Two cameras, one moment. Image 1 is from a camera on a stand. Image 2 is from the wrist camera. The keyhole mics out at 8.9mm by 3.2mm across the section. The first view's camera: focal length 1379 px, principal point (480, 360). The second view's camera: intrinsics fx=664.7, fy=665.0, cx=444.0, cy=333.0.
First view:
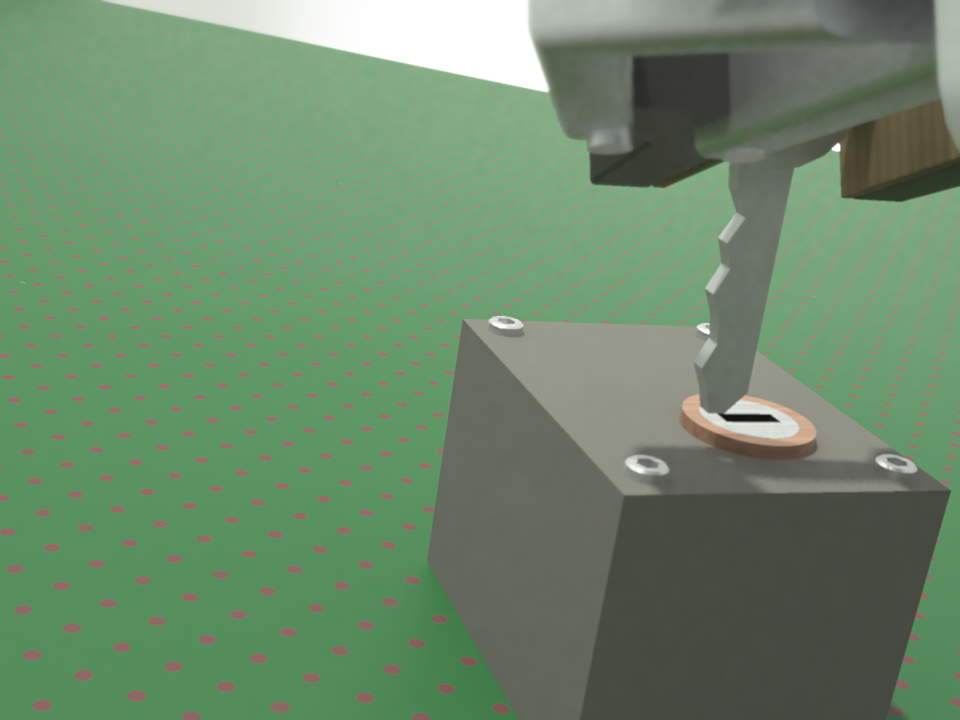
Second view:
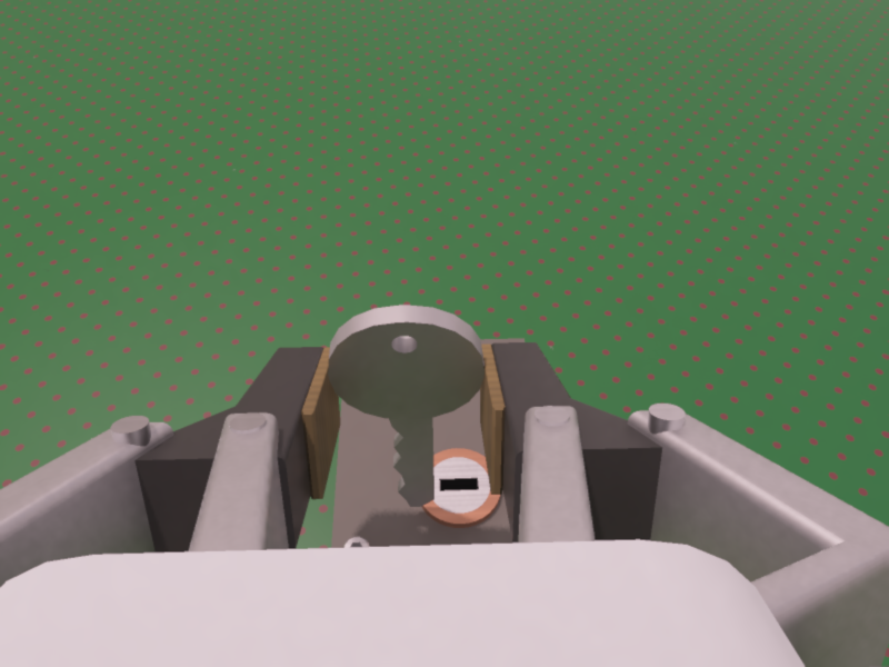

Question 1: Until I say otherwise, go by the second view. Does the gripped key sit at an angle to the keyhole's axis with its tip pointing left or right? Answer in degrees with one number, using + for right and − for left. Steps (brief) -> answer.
Tip at (415, 501)
50 mm back along its center line: (405, 352)
If it were straight, that would be at (411, 352)
The difference has a component of 5.6 px left
At about 6.2 px/mm, that's 5.6 / 6.2 = 0.9 mm
Its top leans asin(0.9 / 50) = 1° that way, so its tip points right
=> 1
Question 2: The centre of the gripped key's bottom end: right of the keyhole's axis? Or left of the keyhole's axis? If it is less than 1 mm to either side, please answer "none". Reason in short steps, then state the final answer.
Tip at (415, 501), keyhole at (458, 484)
Gap along the axis ≈ 3.7 mm
Pushed straight in, it lands at (416, 509)
Its miss has a component of 42.3 px left
Scale that way ≈ 4.45 px/mm
Offset = 42.3 / 4.45 = 9.5 mm
=> Left
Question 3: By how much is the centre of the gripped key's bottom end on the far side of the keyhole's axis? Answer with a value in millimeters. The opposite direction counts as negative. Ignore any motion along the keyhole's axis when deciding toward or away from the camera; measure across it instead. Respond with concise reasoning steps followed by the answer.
The second view: tip at (415, 501), keyhole at (458, 484)
The first view: tip at (712, 409), keyhole at (748, 418)
Let g be the gap along the axis, d the offset away from the second view's camera, and s the offset to the right in the second view
s ≈ -9.5 mm
In the second view it looks -4.3 mm out along the axis: 0.49 g + 0.87 d + 0.05 s = -4.3
In the first view it looks 0.0 mm out along the axis: 0.94 g + 0.29 d + 0.17 s = 0.0
Solving: g = 3.7 mm, d = -6.5 mm
=> -6.5
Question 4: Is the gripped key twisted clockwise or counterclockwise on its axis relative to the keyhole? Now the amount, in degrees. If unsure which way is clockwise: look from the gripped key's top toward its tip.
Clockwise, 1°
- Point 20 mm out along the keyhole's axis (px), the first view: (779, 284)
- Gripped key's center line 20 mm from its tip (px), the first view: (740, 268)
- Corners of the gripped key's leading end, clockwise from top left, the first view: (699, 406), (716, 406), (724, 413), (708, 413)
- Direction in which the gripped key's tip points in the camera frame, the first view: [-0.13, 0.93, 0.34]
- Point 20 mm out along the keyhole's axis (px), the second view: (462, 435)
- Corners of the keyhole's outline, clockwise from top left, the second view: (439, 478), (477, 477), (478, 490), (439, 491)
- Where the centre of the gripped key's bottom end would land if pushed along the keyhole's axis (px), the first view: (706, 434)
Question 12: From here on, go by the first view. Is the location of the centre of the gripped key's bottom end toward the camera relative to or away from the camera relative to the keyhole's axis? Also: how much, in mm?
Toward, 10.3 mm
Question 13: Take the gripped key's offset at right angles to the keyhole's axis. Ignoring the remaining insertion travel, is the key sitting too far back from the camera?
No.
